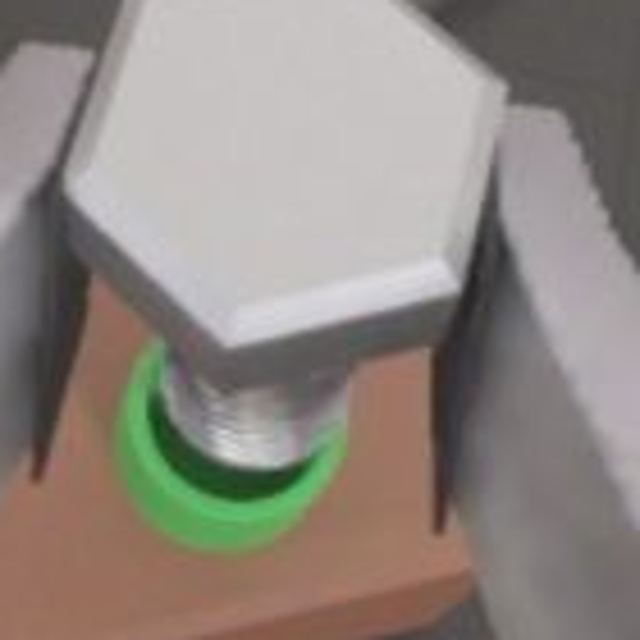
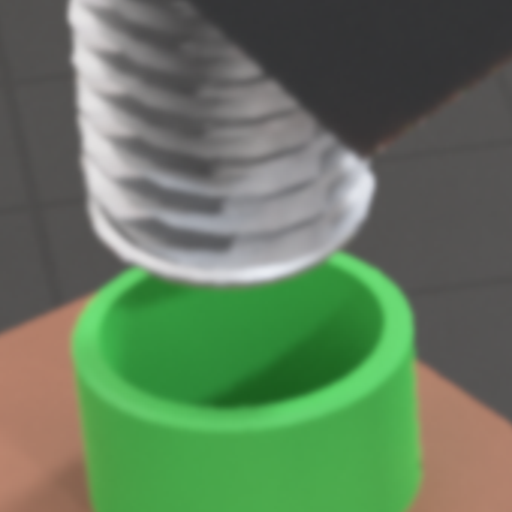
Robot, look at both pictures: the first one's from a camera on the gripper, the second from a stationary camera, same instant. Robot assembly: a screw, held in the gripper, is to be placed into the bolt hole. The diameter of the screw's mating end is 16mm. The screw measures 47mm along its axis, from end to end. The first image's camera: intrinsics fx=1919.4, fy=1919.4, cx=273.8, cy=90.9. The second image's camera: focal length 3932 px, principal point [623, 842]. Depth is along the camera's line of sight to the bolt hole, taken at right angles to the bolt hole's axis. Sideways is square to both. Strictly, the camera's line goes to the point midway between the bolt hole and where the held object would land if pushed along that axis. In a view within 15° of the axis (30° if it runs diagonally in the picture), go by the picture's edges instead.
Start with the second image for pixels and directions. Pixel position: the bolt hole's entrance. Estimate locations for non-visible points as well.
[241, 327]

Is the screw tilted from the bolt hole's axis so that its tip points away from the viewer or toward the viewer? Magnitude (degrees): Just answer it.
Away, 8°

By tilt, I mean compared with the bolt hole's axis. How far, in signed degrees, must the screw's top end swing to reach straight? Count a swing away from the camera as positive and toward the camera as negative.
+8°

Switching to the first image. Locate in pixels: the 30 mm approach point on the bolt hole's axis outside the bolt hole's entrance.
[309, 283]

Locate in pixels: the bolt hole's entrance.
[239, 409]

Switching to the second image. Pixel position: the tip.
[229, 202]

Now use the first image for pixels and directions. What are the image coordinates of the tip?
[255, 379]

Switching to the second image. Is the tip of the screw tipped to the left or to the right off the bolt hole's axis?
Left

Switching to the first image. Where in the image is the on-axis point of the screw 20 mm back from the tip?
[267, 287]

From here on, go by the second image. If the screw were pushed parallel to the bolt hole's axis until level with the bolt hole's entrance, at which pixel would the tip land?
[241, 327]

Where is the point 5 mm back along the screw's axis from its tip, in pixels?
[225, 129]

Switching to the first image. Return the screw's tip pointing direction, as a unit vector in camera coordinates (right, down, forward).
[-0.05, 0.47, 0.88]

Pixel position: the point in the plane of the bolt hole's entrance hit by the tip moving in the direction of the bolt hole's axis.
[239, 409]
